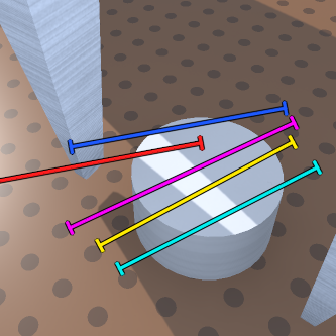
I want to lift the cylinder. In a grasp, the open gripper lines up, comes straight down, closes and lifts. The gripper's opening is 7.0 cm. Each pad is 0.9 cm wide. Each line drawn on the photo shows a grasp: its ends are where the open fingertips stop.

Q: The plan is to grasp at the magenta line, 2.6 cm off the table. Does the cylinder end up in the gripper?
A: No.
